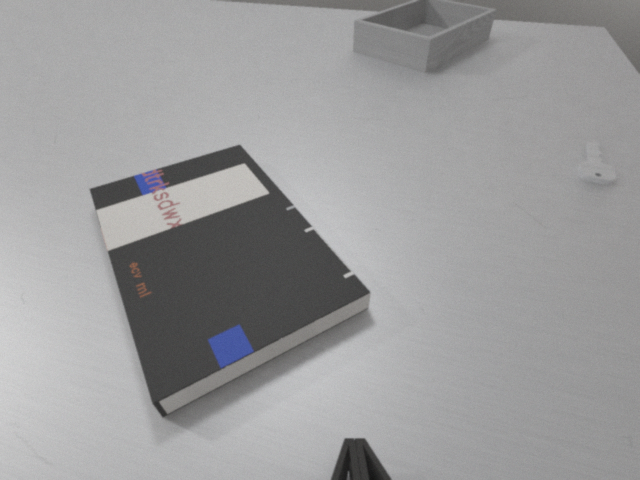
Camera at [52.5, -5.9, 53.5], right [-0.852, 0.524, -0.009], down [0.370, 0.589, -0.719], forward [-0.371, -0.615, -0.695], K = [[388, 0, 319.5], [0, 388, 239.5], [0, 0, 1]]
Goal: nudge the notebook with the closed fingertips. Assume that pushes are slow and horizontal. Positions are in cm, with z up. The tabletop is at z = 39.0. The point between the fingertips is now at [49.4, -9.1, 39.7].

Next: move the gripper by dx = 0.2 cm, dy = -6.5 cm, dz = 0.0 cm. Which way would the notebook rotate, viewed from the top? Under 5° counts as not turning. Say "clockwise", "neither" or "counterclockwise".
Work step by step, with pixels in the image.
The push goes from [354, 450] to [262, 314].
In the image, it goes mostly up.
The center of mass is at [212, 241].
The push's line passes through the center of mass.
Pushing up, through the center of mass, slides it with almost no turn.
Answer: neither

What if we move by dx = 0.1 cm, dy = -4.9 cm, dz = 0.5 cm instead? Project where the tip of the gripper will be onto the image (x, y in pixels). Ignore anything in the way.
[282, 332]

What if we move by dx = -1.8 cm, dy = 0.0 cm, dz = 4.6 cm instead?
[421, 349]
